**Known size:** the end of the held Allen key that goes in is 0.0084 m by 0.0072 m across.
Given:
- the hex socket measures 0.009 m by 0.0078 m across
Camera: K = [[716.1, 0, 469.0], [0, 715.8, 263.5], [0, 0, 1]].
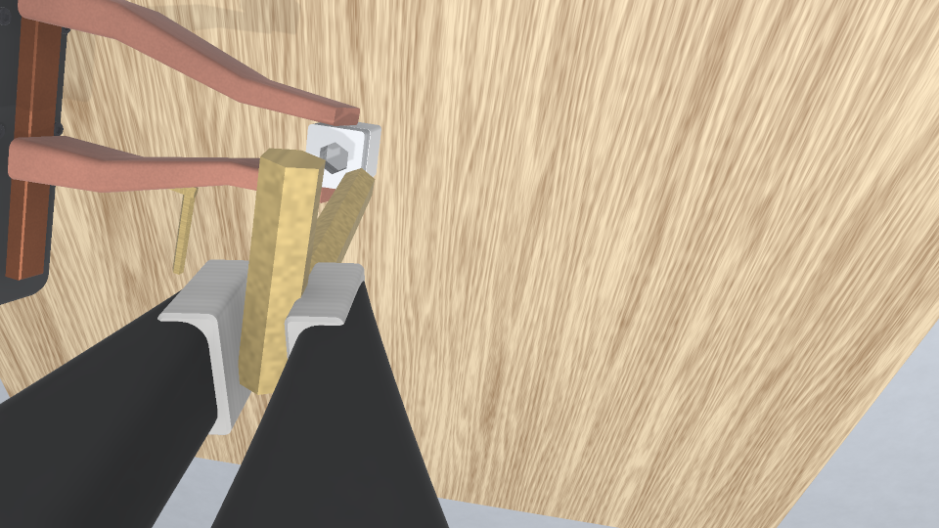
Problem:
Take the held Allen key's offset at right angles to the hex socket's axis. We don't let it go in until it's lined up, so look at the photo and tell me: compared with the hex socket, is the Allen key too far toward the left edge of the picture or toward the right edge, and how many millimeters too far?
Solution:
Toward the right edge, 10.3 mm
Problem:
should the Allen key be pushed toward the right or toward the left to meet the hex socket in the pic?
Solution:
toward the left
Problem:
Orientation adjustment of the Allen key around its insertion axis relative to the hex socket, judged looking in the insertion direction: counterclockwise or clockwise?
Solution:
counterclockwise
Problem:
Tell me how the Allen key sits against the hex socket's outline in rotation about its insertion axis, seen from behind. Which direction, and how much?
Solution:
Clockwise, 4 degrees
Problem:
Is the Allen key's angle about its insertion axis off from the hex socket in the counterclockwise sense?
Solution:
No.
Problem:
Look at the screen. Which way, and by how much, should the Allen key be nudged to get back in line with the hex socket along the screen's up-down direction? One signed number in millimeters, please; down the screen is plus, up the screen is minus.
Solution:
-4.2 mm
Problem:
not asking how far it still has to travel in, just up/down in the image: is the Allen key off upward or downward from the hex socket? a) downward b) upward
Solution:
a
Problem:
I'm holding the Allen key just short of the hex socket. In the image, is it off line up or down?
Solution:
down
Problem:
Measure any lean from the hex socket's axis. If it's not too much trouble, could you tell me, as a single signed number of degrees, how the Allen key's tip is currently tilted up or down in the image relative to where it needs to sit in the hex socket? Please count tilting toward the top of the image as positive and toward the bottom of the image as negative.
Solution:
+10°
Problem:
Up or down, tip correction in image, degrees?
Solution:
Down 10°
